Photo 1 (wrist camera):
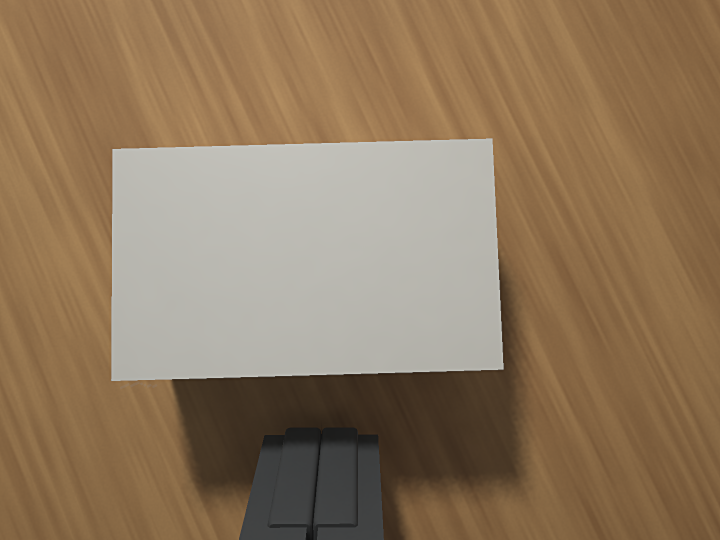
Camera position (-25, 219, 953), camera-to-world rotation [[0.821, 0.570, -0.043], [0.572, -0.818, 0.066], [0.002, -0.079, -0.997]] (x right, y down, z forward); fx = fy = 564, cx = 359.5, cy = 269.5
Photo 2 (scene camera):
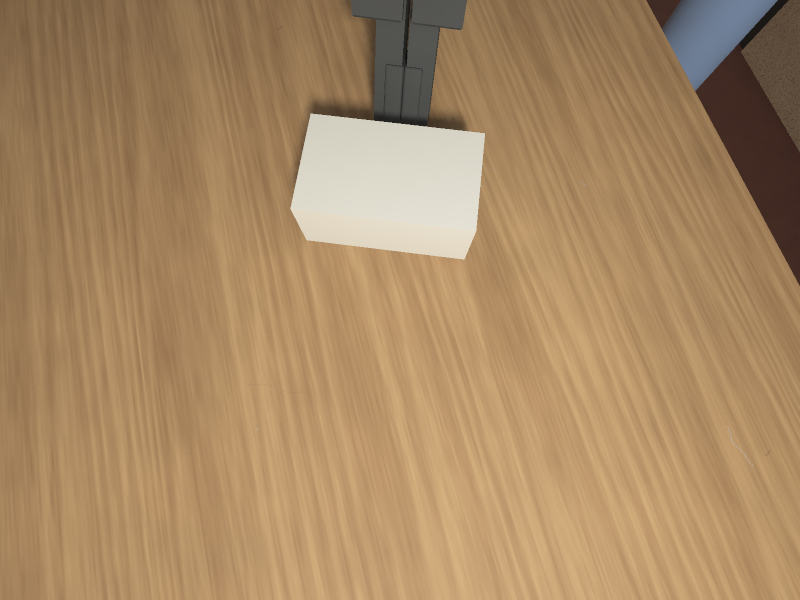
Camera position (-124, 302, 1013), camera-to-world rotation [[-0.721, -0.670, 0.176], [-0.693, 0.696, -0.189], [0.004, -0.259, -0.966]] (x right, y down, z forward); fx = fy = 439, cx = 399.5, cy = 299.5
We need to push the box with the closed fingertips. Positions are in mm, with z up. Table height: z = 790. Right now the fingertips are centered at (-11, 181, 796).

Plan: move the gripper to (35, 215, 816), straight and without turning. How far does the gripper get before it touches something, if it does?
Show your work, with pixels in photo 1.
Path of the gripper's tip: (322, 461) to (556, 476)
Height above the table: 6 mm to 26 mm
Nothing is in the way.
Answer: All the way

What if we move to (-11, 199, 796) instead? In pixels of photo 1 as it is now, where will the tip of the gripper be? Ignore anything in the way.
(361, 405)

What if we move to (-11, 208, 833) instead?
(384, 401)

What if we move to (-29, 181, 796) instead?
(267, 422)

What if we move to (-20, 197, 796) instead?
(330, 392)
